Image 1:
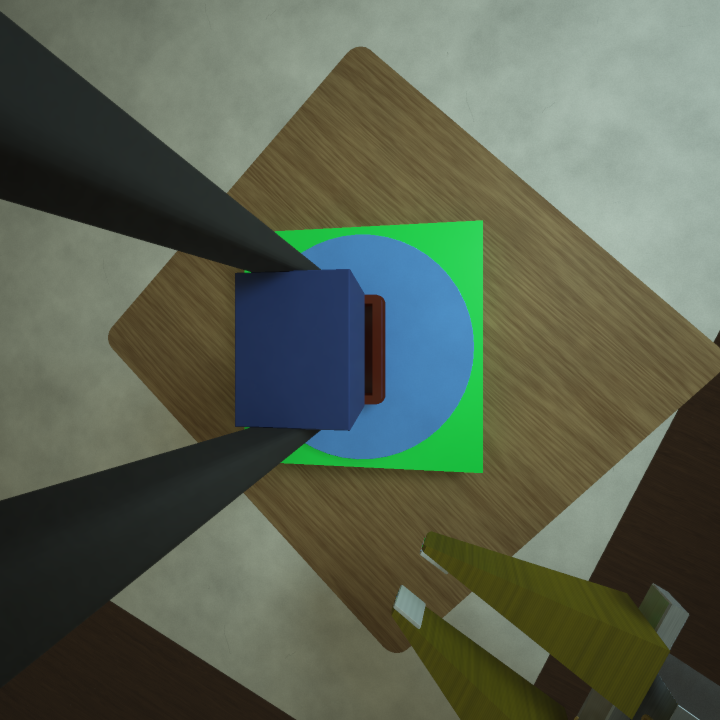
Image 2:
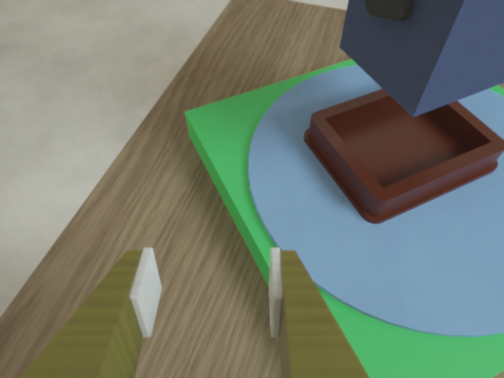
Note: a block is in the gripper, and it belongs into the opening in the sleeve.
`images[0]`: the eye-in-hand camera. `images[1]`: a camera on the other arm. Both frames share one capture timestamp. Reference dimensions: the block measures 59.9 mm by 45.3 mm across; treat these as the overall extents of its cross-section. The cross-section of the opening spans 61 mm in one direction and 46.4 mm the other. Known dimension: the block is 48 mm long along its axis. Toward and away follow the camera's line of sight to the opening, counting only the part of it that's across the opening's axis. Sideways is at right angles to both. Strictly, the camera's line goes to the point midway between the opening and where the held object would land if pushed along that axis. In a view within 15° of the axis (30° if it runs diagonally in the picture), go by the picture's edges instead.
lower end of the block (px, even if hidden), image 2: (435, 59)
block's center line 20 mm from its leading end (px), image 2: (456, 9)
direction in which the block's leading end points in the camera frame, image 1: [0.13, 0.00, 0.99]
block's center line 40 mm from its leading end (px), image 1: (297, 349)
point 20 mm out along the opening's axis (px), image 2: (420, 96)
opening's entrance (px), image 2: (405, 129)
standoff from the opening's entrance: 38.4 mm
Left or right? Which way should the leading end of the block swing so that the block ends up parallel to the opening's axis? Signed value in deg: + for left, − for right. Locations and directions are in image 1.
0
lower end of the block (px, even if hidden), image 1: (323, 349)
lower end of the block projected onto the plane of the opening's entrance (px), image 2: (404, 129)
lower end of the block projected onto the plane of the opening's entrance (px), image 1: (337, 349)
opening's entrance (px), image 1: (338, 349)
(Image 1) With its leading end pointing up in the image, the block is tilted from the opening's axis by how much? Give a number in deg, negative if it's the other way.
0
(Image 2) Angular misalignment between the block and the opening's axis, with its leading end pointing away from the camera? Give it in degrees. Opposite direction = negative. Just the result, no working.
0
